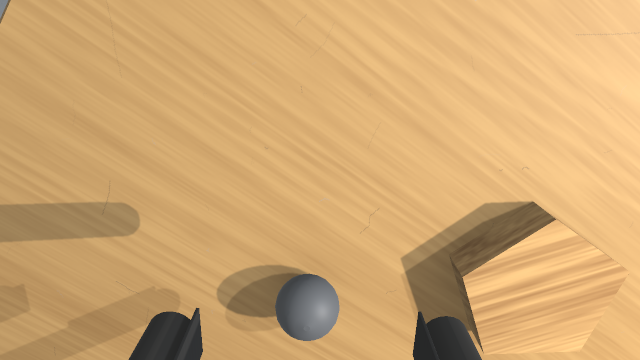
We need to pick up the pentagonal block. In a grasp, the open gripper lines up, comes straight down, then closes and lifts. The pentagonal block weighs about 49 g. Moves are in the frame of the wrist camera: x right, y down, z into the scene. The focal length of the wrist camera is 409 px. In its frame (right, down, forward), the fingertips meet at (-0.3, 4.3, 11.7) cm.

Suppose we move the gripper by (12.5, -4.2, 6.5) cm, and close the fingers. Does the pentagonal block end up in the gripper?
No

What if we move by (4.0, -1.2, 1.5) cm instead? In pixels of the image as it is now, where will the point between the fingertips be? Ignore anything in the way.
(434, 277)

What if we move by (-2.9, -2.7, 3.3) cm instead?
(232, 225)

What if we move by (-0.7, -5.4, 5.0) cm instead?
(294, 153)

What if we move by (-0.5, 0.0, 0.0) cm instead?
(292, 331)

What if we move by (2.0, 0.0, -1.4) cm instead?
(387, 352)

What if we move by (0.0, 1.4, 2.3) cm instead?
(310, 347)

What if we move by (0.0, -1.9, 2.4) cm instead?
(310, 249)

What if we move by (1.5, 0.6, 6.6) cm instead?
(346, 291)
